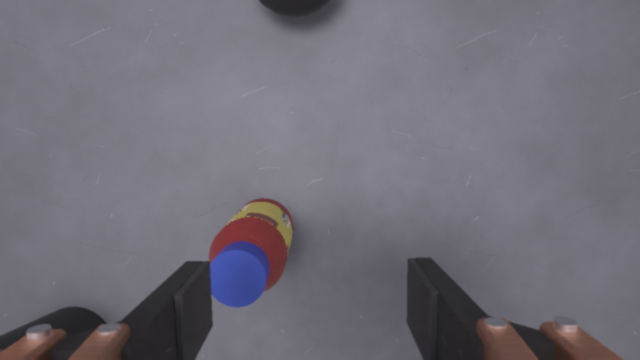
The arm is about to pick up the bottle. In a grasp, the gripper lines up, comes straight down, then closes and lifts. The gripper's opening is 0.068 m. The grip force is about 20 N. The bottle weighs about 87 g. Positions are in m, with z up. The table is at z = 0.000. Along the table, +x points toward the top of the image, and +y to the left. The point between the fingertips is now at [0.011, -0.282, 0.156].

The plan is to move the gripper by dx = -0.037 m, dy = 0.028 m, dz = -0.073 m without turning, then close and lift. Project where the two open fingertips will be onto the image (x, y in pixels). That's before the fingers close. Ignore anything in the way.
[194, 308] and [324, 306]

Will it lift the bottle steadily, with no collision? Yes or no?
No

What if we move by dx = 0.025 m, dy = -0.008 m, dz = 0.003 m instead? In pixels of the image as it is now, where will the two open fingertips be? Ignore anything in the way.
[232, 225] and [435, 222]

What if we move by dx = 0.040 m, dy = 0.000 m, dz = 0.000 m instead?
[208, 180] and [409, 177]

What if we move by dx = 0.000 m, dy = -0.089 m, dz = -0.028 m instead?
[443, 267] and [608, 264]

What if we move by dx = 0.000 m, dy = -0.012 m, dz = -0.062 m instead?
[266, 245] and [404, 243]

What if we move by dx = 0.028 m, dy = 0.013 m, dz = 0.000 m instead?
[171, 213] and [371, 210]

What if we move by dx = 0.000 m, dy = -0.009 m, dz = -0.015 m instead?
[244, 278] and [421, 276]
